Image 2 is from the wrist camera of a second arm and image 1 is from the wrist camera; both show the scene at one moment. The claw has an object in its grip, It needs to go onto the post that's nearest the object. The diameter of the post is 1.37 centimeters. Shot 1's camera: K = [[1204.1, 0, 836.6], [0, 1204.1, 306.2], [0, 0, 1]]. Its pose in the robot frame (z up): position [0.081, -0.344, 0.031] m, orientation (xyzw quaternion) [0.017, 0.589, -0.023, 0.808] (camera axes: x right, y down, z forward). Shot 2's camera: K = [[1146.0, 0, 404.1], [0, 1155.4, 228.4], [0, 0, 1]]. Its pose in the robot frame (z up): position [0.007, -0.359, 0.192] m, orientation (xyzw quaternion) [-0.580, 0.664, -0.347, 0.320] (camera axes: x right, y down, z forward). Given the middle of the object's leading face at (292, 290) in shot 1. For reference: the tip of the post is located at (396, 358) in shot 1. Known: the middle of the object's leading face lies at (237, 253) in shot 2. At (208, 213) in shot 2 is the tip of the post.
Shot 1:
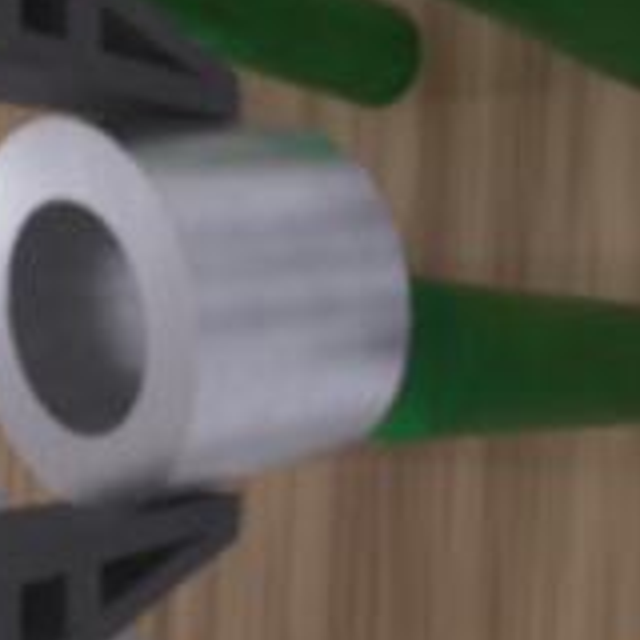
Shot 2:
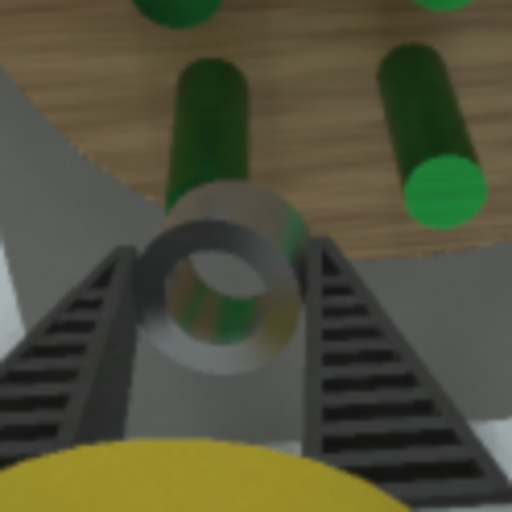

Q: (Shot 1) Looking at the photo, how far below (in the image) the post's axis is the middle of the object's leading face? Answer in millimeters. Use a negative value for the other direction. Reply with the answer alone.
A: -4.6

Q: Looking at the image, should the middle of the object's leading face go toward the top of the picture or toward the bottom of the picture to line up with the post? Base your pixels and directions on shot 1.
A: Down

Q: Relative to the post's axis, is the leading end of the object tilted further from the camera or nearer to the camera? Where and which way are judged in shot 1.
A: Nearer

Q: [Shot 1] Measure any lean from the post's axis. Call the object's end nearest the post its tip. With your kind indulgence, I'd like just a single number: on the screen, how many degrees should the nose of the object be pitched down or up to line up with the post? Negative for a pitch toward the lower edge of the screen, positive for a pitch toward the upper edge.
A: -10.8°

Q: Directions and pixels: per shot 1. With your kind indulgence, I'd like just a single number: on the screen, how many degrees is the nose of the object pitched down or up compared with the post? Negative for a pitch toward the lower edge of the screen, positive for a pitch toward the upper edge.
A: +10.8°
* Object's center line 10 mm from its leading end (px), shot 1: (155, 308)
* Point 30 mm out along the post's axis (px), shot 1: (46, 349)
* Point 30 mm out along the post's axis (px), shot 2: (203, 331)
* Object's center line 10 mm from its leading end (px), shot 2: (223, 282)
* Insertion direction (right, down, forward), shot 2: [-0.12, -0.55, 0.83]
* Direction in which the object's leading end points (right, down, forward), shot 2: [0.06, -0.39, 0.92]
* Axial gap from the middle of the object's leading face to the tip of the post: 11.7 mm
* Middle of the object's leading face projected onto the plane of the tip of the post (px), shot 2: (237, 211)
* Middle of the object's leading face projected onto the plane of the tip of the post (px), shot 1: (400, 300)
